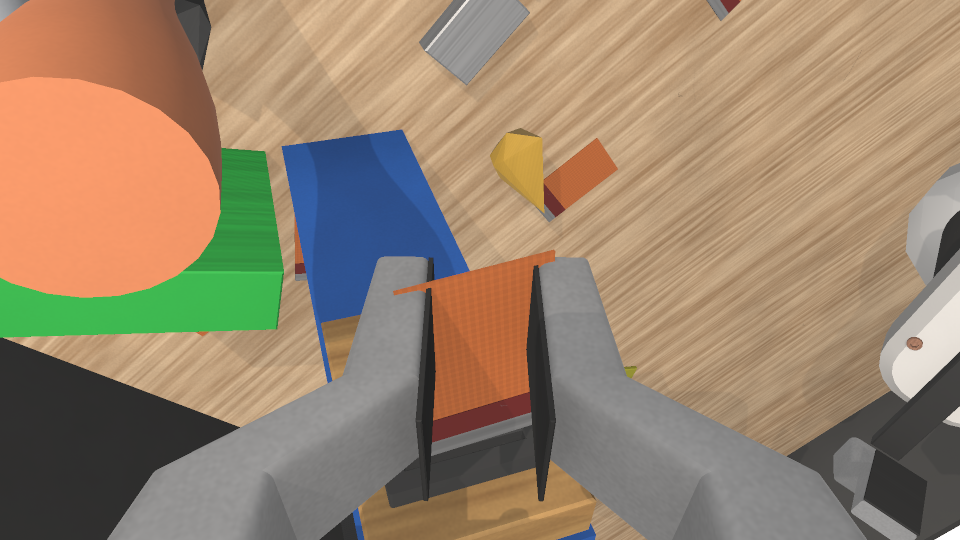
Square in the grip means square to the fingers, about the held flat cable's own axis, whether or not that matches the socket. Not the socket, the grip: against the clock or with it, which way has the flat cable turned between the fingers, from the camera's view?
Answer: against
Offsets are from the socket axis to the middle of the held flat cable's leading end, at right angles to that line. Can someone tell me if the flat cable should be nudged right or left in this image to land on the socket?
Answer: It should be nudged left.
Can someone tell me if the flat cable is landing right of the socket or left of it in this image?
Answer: It's landing right of it.
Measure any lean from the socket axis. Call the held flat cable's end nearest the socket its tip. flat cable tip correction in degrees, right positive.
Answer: -4.4
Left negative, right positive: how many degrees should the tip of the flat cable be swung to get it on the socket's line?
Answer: -4.4°
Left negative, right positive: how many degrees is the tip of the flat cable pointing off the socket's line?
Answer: 4.4°
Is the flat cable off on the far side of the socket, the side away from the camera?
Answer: No
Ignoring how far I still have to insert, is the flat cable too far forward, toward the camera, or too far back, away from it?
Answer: It's too far forward.
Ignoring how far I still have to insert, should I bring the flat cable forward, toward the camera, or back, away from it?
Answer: I should bring it back.
